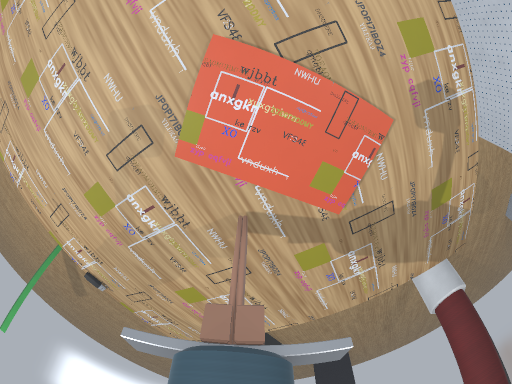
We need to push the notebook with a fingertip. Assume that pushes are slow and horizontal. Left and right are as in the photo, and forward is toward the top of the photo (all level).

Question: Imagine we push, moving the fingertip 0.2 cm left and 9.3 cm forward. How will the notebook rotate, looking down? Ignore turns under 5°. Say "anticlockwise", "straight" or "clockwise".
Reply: clockwise

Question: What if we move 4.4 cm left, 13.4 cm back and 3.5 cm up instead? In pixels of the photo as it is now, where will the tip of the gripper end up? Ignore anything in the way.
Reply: [208, 332]
